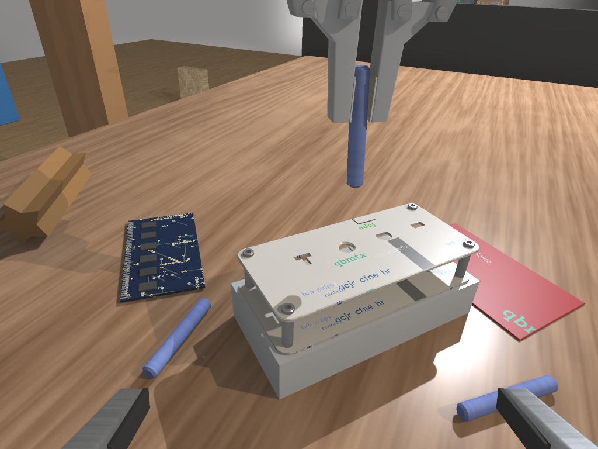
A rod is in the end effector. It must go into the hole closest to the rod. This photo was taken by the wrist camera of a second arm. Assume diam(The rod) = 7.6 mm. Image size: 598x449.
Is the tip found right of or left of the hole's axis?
right
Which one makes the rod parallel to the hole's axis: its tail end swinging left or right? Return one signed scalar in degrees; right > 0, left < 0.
3
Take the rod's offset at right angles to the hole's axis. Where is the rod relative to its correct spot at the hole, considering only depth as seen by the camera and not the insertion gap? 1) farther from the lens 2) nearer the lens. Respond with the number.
2
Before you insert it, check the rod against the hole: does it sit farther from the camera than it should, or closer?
Closer
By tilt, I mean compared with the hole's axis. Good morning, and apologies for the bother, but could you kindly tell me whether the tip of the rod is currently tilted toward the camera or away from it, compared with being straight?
Toward
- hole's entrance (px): (346, 246)
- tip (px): (354, 185)
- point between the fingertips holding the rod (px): (356, 118)
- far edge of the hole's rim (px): (346, 242)
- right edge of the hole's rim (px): (354, 247)
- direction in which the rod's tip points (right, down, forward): [0.02, 0.88, 0.48]
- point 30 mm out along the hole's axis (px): (352, 194)
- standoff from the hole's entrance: 3.60 cm
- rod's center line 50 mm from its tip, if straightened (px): (367, 69)
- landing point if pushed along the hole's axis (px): (347, 249)
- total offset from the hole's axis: 0.24 cm
